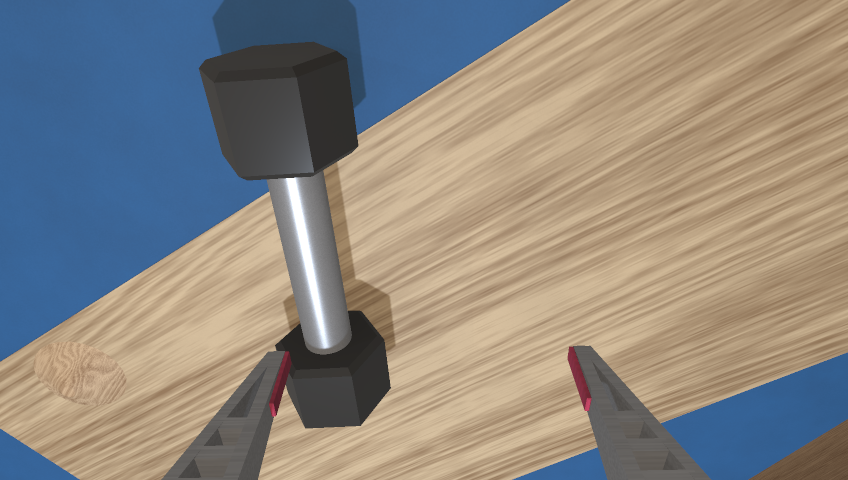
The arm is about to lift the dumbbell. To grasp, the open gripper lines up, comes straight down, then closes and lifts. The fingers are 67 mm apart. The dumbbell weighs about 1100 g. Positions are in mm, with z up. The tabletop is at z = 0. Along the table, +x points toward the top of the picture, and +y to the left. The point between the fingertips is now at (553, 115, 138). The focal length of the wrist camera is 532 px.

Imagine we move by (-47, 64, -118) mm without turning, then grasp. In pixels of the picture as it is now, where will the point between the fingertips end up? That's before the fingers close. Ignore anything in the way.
(290, 255)

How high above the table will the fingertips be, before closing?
21 mm

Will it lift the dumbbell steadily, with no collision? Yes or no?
Yes
